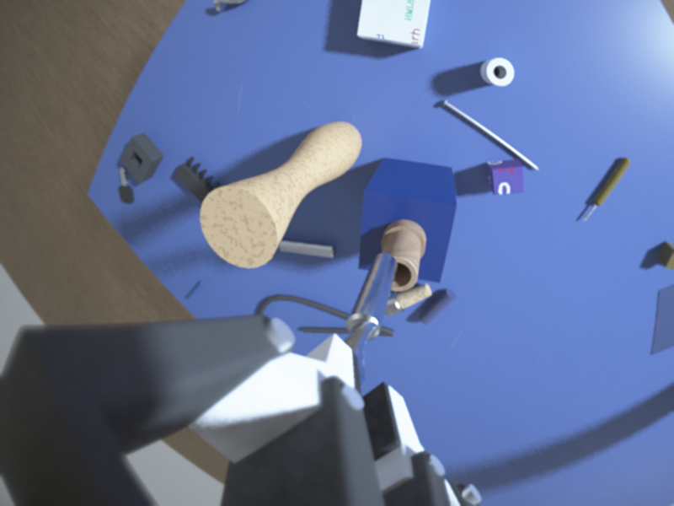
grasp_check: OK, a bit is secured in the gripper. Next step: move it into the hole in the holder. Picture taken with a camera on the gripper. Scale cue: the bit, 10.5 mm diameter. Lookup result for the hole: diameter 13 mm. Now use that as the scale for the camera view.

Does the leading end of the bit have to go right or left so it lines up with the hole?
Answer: Right
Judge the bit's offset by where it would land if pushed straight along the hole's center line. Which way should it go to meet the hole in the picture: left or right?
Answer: Right
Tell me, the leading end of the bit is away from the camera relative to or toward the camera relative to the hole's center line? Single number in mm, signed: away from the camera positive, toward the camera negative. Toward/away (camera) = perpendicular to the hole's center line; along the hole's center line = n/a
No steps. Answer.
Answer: -7
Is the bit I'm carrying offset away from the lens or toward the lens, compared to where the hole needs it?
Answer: It's offset toward the lens.
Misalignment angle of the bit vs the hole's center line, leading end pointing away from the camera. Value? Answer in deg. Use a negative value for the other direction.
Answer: 5
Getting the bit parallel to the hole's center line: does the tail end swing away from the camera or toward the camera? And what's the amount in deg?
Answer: Away, 5°
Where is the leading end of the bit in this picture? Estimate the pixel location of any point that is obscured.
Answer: (385, 263)
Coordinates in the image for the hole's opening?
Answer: (396, 274)
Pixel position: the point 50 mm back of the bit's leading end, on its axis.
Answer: (358, 339)
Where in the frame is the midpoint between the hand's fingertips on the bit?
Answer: (338, 392)
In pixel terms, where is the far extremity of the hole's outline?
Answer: (393, 286)
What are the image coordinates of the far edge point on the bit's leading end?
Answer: (383, 272)
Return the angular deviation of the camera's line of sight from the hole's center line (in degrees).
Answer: 34°
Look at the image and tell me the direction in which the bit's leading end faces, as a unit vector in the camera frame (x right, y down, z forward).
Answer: [0.27, -0.39, 0.88]
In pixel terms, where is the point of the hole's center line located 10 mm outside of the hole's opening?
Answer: (393, 288)
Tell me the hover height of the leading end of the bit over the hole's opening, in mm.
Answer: 4 mm
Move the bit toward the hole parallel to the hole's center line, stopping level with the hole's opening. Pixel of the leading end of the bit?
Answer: (386, 258)
